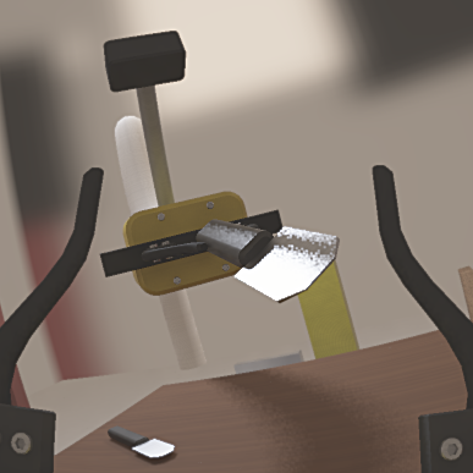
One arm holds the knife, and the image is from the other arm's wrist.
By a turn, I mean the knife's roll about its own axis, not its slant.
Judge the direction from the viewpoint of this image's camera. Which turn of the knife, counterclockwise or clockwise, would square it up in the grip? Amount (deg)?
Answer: Clockwise, 30.0 degrees
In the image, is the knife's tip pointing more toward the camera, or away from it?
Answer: Toward
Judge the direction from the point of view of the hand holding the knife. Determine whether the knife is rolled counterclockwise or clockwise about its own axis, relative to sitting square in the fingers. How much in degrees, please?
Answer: Clockwise, 30.0 degrees
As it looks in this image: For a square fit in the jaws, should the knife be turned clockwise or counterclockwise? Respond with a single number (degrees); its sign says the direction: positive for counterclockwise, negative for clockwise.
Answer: -30.0
